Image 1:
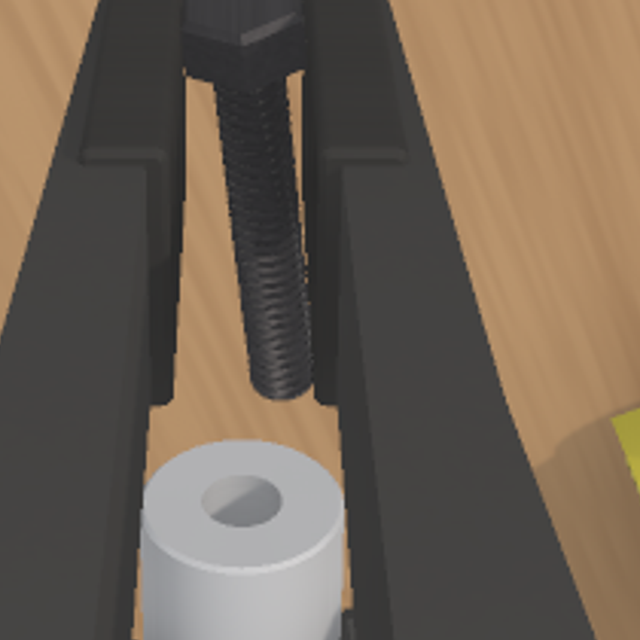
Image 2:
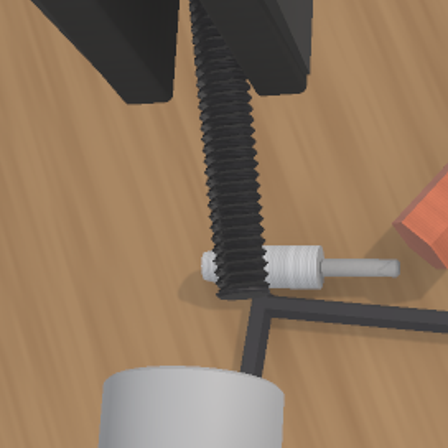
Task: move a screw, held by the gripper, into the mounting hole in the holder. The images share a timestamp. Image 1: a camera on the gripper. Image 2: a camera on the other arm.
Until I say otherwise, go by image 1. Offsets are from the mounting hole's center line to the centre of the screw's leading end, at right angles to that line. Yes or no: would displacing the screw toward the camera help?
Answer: Yes
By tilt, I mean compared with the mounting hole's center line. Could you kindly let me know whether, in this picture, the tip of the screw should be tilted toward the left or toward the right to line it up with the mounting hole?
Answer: The tip should be tilted toward the left.
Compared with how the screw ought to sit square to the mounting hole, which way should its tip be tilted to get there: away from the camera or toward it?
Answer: Toward it
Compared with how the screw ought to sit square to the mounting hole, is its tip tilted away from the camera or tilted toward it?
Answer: Away from the camera
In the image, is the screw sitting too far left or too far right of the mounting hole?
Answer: Right
